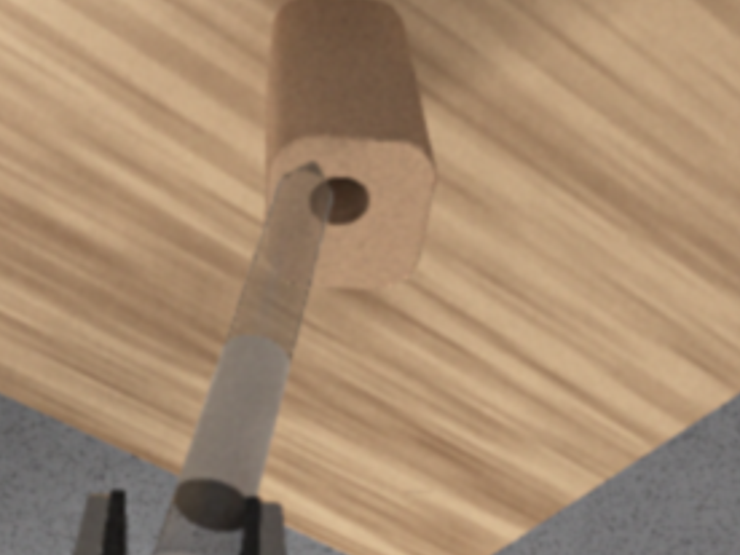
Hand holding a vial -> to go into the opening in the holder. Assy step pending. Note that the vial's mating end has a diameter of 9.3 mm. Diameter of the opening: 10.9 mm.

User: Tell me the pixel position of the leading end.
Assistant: (312, 166)
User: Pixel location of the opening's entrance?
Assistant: (339, 201)
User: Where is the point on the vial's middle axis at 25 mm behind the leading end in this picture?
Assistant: (286, 257)
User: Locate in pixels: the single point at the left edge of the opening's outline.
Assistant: (308, 203)
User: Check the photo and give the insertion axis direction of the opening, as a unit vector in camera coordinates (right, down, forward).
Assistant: [0.02, -0.61, 0.80]
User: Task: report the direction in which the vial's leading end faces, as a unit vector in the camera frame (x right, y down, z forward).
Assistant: [0.21, -0.58, 0.79]
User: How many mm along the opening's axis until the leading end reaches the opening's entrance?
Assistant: 3 mm
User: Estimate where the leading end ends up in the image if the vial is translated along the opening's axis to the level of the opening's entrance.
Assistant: (312, 156)
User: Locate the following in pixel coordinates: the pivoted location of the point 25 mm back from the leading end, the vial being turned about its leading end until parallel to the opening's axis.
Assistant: (317, 262)
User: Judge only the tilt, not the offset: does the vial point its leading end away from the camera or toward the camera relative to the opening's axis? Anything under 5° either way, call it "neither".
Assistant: neither
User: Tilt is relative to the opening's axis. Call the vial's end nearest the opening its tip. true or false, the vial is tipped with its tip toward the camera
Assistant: false
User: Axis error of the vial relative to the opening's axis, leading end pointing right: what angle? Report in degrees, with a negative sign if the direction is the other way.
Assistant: 11
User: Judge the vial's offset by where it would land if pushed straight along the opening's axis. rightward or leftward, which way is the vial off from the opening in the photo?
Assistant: leftward
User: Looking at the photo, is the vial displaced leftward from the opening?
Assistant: Yes
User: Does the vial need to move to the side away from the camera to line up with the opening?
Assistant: Yes
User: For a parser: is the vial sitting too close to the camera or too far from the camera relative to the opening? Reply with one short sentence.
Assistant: It is too close to the camera.
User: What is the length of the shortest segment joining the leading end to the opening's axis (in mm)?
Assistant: 11 mm
